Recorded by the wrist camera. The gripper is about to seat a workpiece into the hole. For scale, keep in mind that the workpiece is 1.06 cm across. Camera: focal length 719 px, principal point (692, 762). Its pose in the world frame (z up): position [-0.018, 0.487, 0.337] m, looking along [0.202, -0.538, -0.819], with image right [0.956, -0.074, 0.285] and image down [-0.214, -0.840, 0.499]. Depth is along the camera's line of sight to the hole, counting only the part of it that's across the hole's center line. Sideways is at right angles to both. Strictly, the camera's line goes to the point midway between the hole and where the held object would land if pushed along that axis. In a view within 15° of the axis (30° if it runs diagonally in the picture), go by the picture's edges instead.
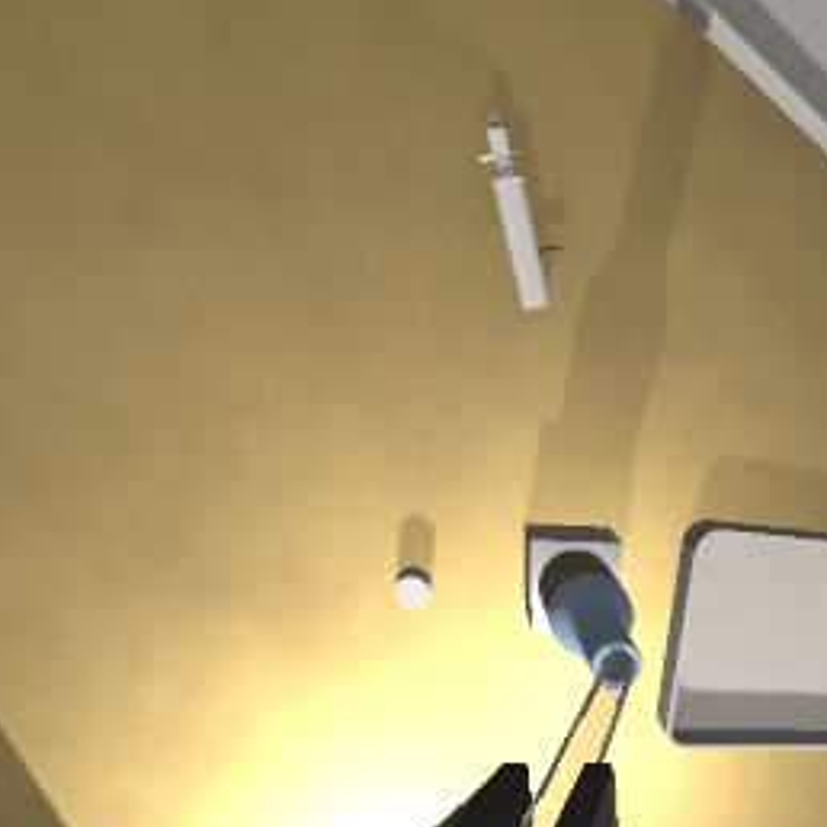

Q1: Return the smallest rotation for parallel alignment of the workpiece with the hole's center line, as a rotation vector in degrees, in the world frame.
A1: [9, 18, 0]
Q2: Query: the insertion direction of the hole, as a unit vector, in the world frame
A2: [0.00, 0.00, -1.00]
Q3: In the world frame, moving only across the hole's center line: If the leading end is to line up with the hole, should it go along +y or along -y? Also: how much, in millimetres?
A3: -y, 2.2 mm
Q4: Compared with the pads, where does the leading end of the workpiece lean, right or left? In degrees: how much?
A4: 0°
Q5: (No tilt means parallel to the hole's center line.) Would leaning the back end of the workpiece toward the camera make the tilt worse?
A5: Yes
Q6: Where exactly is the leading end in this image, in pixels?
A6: (620, 667)
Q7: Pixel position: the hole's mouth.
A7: (617, 666)
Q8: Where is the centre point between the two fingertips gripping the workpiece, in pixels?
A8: (558, 795)
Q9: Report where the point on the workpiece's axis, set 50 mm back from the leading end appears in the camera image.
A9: (596, 722)
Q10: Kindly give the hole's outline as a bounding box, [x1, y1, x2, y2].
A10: [600, 650, 634, 682]
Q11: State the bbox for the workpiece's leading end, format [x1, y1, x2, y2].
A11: [604, 651, 636, 682]
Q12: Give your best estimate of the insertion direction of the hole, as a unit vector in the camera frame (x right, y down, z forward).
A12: [-0.29, -0.50, 0.82]
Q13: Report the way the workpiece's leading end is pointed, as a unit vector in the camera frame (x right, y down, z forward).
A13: [0.03, -0.41, 0.91]
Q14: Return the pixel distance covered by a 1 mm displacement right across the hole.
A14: 3.0
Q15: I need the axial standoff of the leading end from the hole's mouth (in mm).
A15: 5.7 mm
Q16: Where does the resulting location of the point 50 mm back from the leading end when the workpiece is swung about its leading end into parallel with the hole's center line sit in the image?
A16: (658, 740)
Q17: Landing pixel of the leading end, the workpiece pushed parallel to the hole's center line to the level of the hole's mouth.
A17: (616, 660)
